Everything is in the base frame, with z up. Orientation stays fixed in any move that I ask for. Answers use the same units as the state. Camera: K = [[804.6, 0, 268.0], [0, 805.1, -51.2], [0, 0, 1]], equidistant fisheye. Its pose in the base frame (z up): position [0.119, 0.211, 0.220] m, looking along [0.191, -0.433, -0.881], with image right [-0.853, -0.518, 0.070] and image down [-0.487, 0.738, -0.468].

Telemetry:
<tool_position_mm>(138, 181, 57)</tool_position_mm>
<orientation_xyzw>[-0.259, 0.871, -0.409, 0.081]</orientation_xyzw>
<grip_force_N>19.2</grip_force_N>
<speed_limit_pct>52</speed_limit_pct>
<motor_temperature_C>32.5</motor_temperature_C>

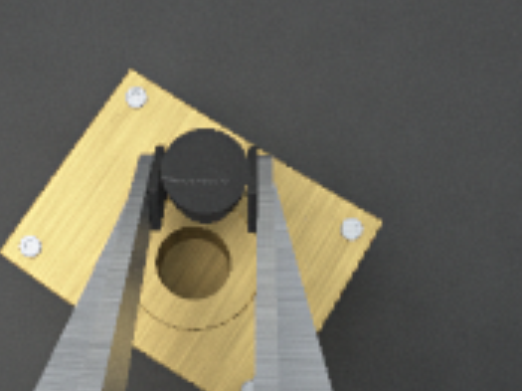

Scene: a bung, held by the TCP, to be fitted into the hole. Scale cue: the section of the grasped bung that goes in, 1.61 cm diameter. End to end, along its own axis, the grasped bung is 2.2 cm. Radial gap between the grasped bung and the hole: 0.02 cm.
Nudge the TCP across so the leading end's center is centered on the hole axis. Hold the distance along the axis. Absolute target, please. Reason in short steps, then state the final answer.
Now at (138, 181, 57)
Move by (-6, 14, 0)
x: 138 - 6 = 132
y: 181 + 14 = 195
z: 57 + 0 = 57
=> (132, 195, 57)
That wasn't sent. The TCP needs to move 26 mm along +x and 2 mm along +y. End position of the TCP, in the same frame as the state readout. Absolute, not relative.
(164, 183, 57)
